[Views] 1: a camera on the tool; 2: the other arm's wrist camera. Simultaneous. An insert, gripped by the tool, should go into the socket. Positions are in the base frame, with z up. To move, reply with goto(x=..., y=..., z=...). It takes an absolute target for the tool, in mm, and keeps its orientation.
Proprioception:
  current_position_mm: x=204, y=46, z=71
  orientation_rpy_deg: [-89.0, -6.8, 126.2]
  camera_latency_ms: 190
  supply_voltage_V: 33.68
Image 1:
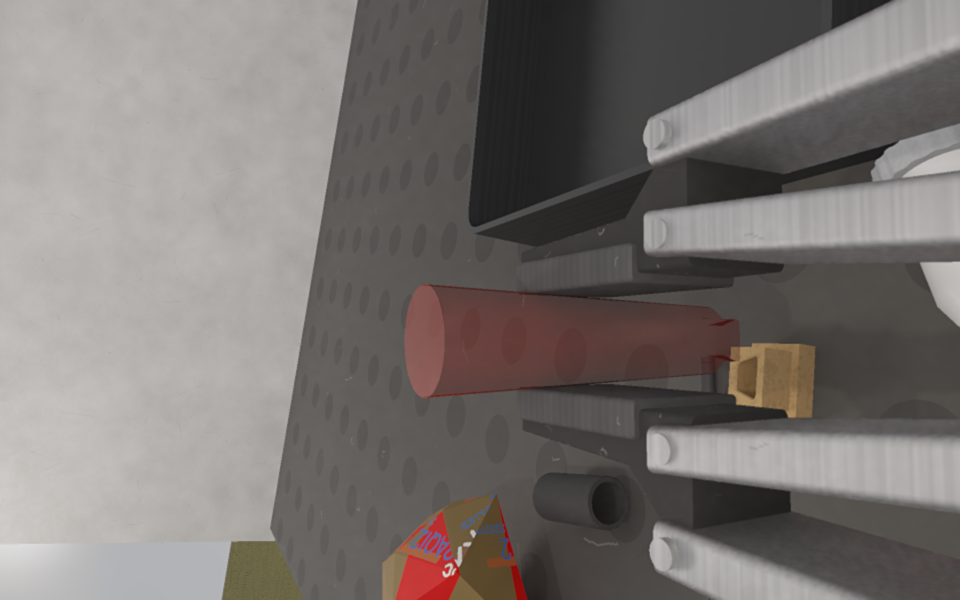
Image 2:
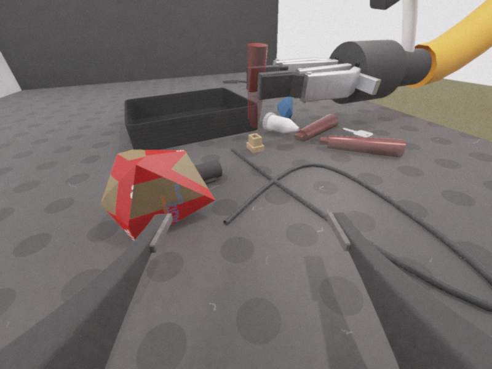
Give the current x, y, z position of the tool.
x=204, y=46, z=71
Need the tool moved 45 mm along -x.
goto(x=159, y=46, z=71)
